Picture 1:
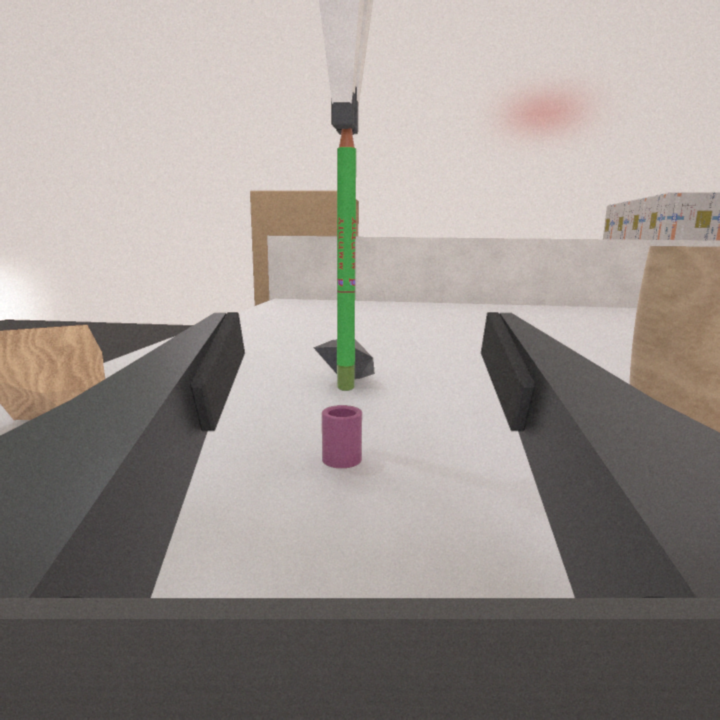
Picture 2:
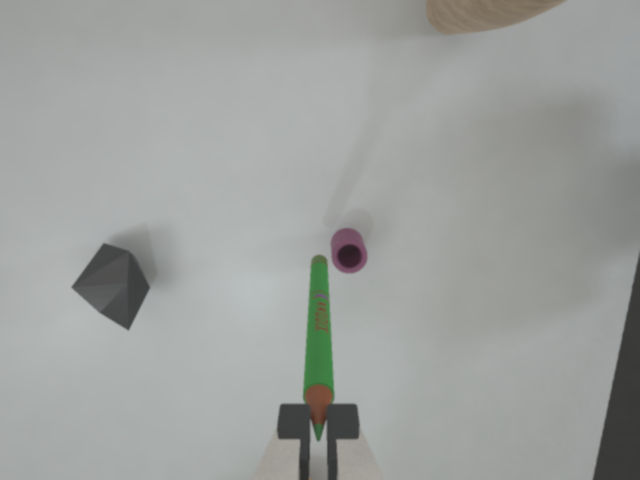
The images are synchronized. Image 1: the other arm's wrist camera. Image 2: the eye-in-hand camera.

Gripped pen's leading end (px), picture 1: (345,389)
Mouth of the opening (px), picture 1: (342,411)
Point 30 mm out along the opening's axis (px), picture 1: (342,356)
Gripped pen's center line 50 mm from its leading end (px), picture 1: (346,301)
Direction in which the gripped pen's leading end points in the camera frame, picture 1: [-0.01, 0.97, 0.23]
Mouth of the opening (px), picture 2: (349,256)
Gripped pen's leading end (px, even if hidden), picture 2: (319,262)
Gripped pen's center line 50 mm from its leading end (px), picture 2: (319,296)
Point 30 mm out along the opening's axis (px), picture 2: (353,274)
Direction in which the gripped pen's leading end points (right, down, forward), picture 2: [0.00, -0.28, 0.96]
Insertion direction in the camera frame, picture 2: [0.00, -0.28, 0.96]
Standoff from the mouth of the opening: 6.9 mm
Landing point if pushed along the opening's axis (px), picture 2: (319,258)
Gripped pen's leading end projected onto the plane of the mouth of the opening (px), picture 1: (345,400)
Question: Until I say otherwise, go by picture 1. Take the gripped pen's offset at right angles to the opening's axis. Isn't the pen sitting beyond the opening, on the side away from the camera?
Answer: Yes
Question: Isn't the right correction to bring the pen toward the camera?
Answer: Yes
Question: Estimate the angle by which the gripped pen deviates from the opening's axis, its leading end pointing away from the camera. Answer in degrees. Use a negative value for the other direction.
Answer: 0
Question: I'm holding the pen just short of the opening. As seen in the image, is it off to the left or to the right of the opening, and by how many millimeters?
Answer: To the right, 2.1 mm
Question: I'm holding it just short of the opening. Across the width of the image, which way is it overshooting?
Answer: To the right.
